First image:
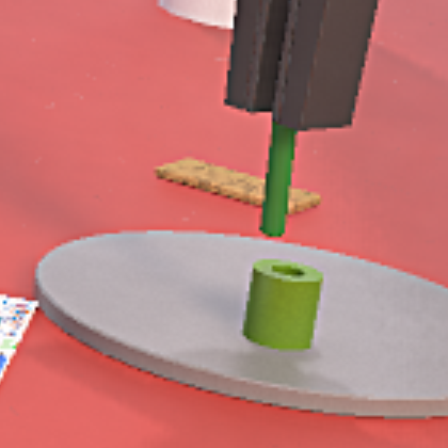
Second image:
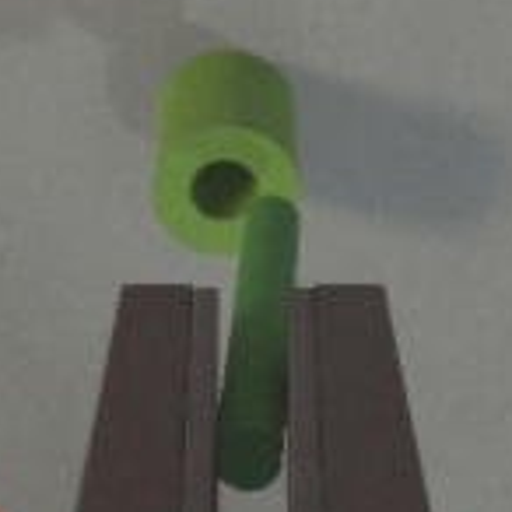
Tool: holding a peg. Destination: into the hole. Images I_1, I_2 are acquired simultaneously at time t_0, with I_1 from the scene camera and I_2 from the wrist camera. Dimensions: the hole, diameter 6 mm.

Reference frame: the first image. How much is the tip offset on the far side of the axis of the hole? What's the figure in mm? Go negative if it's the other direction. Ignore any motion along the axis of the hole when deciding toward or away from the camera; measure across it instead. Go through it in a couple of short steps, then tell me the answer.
The first image: tip at [271, 232], hole at [288, 270]
The second image: tip at [272, 219], hole at [224, 191]
Let g be the gap along the axis, d the offset away from the first image's camera, and s the offset to the right in the first image
s ≈ -4.1 mm
In the first image it looks 6.5 mm out along the axis: 0.96 g + 0.28 d = 6.5
In the second image it looks 4.1 mm across the axis (right is positive): 0.66 d - 0.75 s = 4.1
Solving: g = 6.3 mm, d = 1.6 mm
Answer: +1.6

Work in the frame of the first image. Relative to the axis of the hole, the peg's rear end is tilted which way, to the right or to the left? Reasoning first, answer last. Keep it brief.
Tip at [271, 232]
20 mm back along its center line: [283, 134]
If it were straight, that would be at [288, 130]
The difference has a component of 4.1 px to the left
At about 5.5 px/mm, that's 4.1 / 5.5 = 0.7 mm
Its rear end leans asin(0.7 / 20) = 2° that way, so its tip points to the right
Answer: Left

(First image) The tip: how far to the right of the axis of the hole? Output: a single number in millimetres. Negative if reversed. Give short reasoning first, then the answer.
Tip at [271, 232], hole at [288, 270]
Gap along the axis ≈ 6.3 mm
Pushed straight in, it lands at [266, 264]
Its miss has a component of 22.2 px to the left
Scale that way ≈ 5.44 px/mm
Offset = 22.2 / 5.44 = 4.1 mm
Answer: -4.1

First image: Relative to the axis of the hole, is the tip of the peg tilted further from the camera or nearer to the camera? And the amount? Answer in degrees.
8° further
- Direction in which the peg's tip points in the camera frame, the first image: [-0.04, 0.94, 0.33]
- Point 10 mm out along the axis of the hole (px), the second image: [223, 259]
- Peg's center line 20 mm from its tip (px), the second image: [259, 342]
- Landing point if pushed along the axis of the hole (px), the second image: [272, 178]

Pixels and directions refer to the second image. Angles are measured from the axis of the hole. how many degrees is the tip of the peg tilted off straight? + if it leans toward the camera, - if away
-7°

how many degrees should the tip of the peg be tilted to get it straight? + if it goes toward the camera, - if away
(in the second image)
+7°

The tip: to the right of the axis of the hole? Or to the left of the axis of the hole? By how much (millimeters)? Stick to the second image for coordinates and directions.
4.1 mm right

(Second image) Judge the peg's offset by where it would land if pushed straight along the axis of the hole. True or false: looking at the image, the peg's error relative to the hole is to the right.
True
